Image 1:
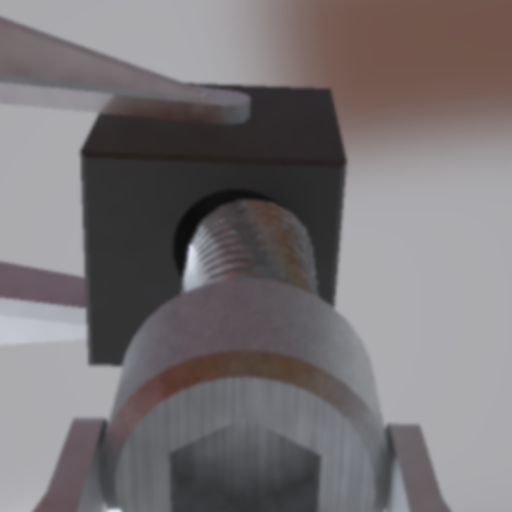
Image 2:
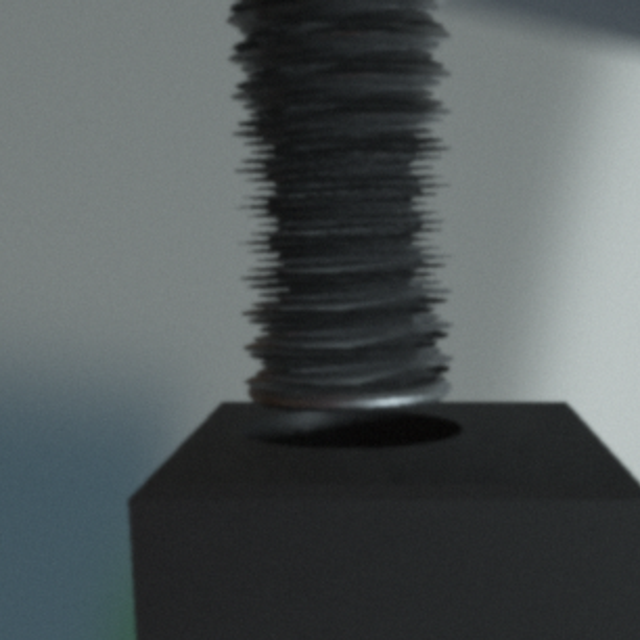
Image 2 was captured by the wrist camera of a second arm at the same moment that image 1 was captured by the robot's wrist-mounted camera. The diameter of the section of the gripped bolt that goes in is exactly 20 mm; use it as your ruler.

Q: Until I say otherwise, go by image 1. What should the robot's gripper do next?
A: Shift the gripped bolt 2.3 mm left. Then guide it straight in.
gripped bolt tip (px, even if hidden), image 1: (250, 255)
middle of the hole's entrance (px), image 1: (236, 249)
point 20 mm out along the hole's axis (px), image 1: (233, 305)
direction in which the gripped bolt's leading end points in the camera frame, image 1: [0.02, -0.43, 0.90]
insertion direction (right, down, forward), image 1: [0.02, -0.45, 0.89]
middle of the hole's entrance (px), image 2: (351, 427)
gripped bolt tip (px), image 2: (350, 397)
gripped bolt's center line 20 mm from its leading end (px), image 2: (343, 178)
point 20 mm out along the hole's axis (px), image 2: (349, 207)
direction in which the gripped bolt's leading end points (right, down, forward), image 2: [0.02, 0.97, 0.24]
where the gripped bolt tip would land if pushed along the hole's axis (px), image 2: (350, 423)
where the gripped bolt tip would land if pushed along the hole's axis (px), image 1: (250, 249)

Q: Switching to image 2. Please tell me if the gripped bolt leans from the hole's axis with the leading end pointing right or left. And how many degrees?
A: right, 1°

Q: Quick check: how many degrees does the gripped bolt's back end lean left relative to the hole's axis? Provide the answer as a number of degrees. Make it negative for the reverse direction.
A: 1
